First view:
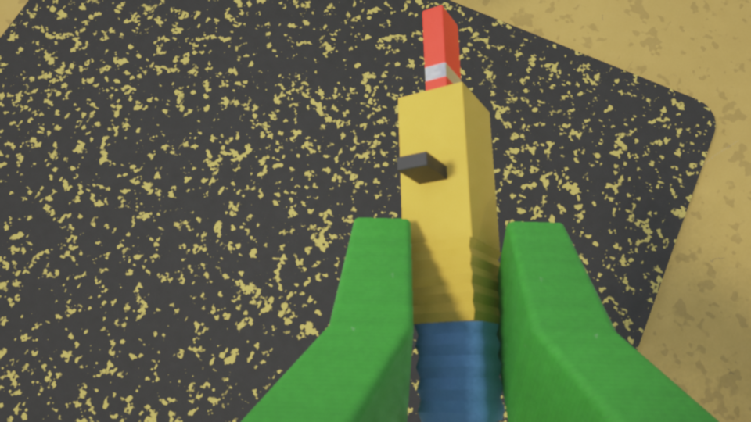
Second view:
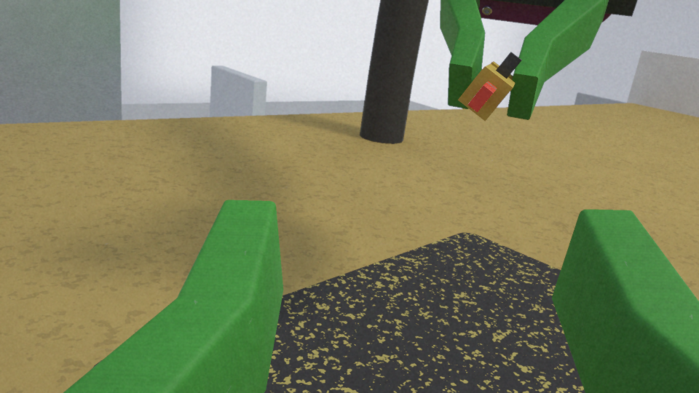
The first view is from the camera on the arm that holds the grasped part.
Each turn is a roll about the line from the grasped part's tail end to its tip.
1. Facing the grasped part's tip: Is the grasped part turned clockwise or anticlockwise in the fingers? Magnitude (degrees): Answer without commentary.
28° clockwise

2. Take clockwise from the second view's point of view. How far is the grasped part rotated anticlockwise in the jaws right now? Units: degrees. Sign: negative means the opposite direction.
-28
